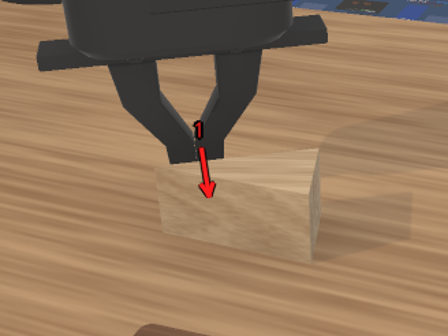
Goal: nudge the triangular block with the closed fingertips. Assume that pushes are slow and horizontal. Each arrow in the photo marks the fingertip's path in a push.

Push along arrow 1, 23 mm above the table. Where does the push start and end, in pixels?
From [201, 149] to [208, 195]

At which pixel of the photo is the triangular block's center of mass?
[262, 203]

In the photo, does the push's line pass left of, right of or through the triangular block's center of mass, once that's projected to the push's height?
Left of it

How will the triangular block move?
It slides, and turns counterclockwise by about 45° (seen from above).
